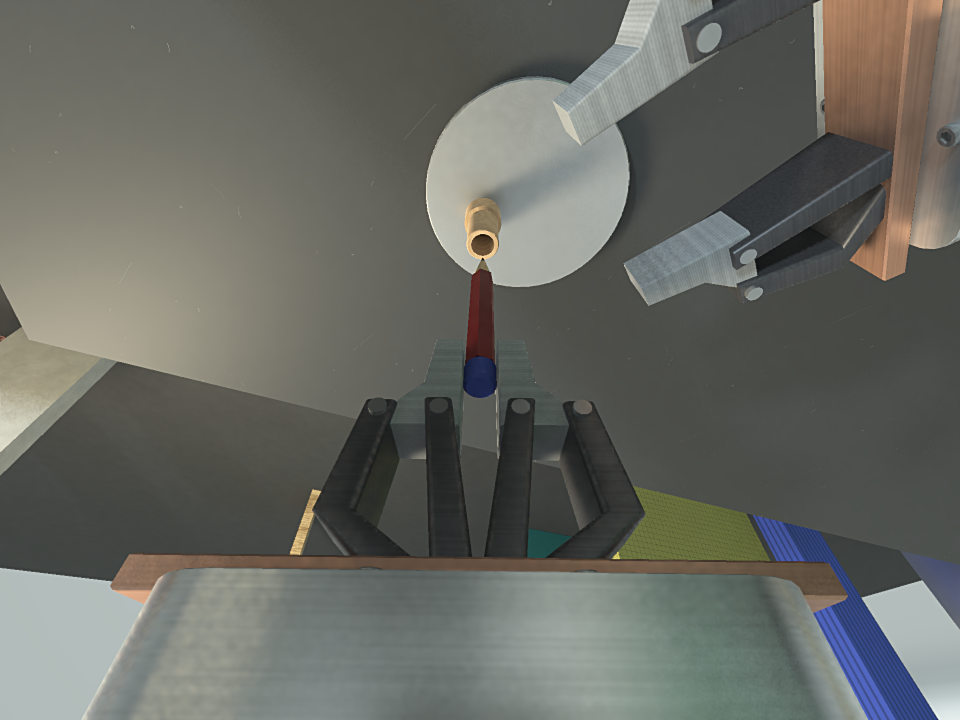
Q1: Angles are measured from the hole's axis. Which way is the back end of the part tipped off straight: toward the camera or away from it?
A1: The back end is tipped toward the camera.
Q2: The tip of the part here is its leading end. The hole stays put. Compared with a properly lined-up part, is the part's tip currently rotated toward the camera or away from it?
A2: The tip is rotated 5° away from the camera.
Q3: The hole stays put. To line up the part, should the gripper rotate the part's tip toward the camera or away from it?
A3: Rotate the tip 5° toward the camera.
